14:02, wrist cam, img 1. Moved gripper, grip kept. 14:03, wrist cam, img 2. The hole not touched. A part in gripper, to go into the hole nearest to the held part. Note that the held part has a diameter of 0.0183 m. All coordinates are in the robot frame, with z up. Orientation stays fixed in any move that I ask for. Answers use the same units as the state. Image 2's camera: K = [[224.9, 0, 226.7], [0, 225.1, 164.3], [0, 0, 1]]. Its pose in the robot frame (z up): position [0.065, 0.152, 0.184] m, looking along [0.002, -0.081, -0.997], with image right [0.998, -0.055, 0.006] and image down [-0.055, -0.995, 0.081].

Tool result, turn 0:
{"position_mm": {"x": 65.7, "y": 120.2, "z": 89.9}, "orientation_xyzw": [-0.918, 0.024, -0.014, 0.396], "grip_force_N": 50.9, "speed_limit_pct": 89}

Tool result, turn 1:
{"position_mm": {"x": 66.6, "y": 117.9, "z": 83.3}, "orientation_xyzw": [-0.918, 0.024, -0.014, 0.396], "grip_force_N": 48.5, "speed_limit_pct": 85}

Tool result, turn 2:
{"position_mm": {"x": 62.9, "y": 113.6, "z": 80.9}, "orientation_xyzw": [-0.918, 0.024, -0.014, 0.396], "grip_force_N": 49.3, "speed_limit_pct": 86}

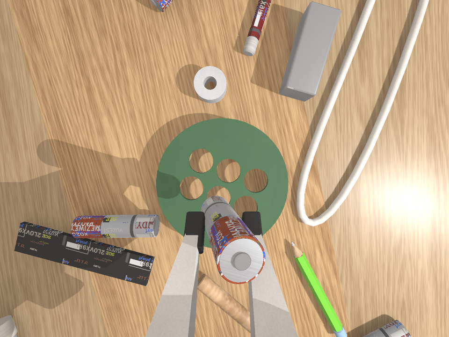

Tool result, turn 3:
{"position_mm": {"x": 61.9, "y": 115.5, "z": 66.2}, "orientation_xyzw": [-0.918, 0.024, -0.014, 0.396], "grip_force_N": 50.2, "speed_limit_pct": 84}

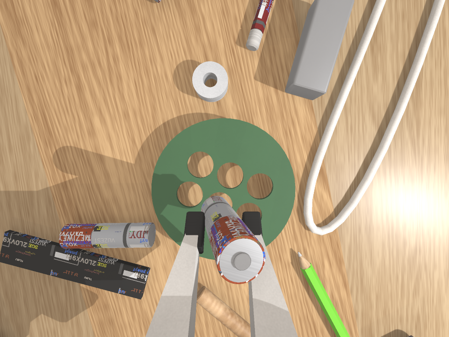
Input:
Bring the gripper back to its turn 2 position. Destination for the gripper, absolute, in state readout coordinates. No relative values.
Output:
{"x": 62.9, "y": 113.6, "z": 80.9}
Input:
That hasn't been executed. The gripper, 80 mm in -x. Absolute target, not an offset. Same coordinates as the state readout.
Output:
{"x": -18.1, "y": 115.5, "z": 66.2}
